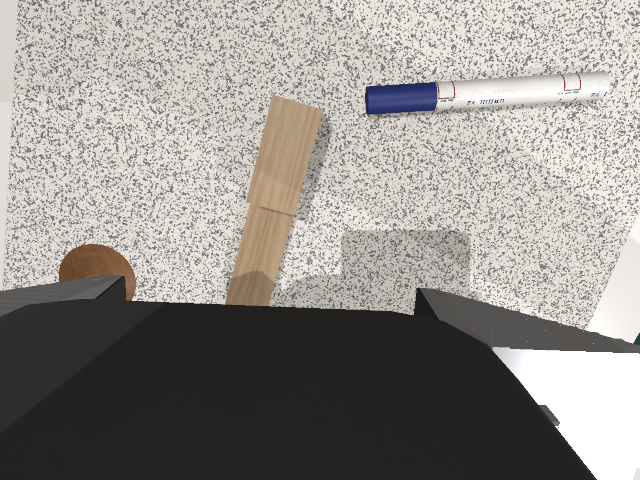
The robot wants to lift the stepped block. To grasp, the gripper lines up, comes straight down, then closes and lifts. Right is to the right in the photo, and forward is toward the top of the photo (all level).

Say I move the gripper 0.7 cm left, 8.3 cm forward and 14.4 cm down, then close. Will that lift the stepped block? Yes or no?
No

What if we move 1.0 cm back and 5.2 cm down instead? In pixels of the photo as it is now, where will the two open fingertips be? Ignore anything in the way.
(179, 274) and (385, 282)

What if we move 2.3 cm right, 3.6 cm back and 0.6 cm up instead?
(207, 413) and (483, 422)
